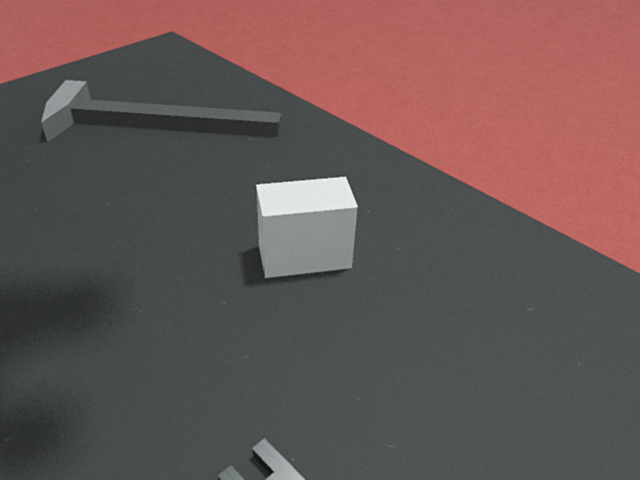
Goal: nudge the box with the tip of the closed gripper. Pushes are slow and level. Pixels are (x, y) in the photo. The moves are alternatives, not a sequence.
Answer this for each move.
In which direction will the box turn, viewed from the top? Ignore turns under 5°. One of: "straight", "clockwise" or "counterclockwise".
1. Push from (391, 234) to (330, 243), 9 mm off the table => straight
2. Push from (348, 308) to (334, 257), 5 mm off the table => counterclockwise
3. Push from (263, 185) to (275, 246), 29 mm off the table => counterclockwise
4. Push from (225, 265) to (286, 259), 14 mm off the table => counterclockwise
